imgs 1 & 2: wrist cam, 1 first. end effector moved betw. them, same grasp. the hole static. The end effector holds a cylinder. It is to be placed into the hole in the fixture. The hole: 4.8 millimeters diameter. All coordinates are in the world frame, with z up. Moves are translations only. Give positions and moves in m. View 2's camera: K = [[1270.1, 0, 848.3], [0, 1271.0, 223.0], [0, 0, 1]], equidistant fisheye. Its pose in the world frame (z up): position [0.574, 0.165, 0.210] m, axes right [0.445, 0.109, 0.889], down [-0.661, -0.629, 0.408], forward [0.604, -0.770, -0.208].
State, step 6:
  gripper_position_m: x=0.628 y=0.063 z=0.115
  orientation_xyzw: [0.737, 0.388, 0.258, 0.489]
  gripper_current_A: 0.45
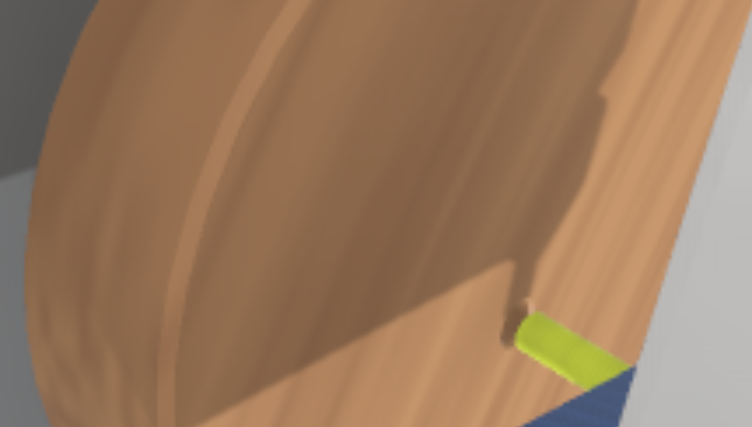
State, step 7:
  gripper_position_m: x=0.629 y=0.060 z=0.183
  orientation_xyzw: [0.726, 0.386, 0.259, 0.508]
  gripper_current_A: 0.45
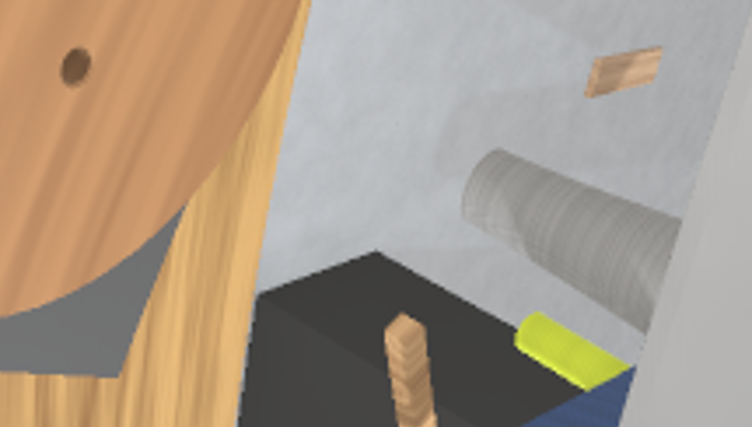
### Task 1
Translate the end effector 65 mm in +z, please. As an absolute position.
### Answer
x=0.629 y=0.060 z=0.248
